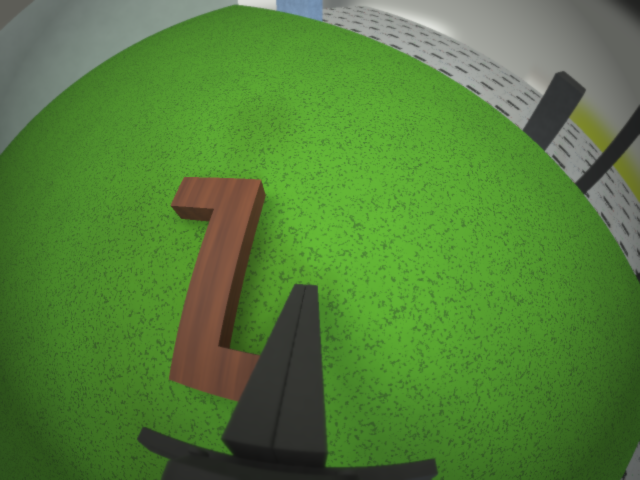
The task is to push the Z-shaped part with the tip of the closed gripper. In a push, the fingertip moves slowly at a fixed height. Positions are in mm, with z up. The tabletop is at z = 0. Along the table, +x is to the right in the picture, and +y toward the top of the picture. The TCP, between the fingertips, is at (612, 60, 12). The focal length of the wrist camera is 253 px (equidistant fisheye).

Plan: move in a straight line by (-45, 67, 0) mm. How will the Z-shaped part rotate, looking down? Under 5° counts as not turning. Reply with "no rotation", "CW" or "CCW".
CCW

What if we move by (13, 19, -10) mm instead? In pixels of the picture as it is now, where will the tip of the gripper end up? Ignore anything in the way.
(328, 262)

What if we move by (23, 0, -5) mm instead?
(348, 291)

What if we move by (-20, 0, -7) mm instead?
(271, 291)
